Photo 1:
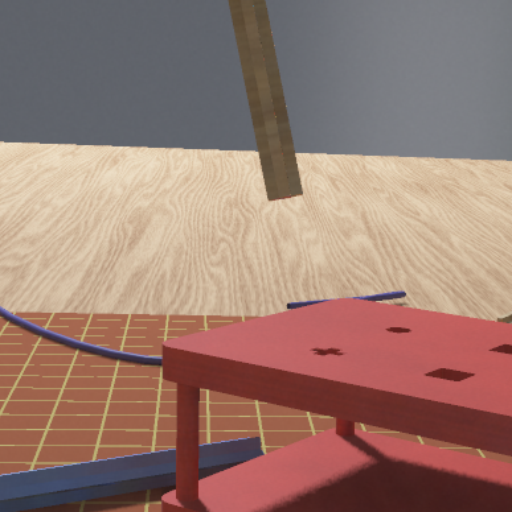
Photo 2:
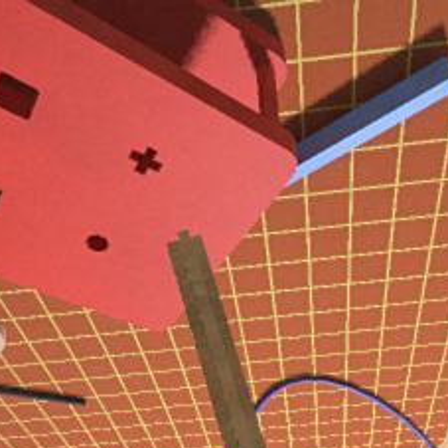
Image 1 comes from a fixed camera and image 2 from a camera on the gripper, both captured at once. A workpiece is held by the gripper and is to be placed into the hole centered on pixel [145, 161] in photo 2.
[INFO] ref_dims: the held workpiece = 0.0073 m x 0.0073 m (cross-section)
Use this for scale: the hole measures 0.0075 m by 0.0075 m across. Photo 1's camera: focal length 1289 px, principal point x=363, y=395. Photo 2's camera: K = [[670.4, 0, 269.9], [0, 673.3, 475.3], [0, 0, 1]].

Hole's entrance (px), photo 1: x=327, y=351
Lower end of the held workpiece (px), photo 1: x=285, y=198
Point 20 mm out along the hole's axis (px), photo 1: x=331, y=260
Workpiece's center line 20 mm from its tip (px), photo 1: x=266, y=99
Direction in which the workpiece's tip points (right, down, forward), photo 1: [0.19, 0.98, 0.12]
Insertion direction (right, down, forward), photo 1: [-0.04, 0.96, 0.26]
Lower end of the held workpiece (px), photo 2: x=184, y=241
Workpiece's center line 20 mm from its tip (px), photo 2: x=208, y=325
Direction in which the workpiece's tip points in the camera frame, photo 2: [-0.28, -0.92, 0.28]
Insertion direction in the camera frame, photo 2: [-0.06, -0.90, 0.44]
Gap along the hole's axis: 34 mm
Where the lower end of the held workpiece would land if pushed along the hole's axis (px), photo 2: x=183, y=130
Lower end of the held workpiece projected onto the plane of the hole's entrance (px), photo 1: x=281, y=358

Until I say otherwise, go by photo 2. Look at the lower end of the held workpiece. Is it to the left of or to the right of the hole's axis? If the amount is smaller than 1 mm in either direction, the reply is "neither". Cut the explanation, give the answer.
Right

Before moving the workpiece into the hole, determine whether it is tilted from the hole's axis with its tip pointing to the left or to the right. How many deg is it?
14 degrees left

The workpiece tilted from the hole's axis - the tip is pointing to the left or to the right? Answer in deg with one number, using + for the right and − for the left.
-14

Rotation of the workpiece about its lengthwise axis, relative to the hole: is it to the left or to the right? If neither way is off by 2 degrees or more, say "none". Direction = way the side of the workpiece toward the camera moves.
Left

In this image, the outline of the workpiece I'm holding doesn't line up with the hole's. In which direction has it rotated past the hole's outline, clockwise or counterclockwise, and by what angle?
Counterclockwise, 35°.

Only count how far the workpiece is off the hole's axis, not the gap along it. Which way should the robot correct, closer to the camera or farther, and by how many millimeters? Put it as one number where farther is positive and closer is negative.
+9 mm

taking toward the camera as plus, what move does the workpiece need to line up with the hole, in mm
-9 mm

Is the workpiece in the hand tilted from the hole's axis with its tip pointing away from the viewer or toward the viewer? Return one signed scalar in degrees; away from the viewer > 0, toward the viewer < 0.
-7

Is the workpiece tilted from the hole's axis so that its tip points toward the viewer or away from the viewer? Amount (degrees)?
7 degrees toward

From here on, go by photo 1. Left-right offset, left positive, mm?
10 mm

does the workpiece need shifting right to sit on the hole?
yes
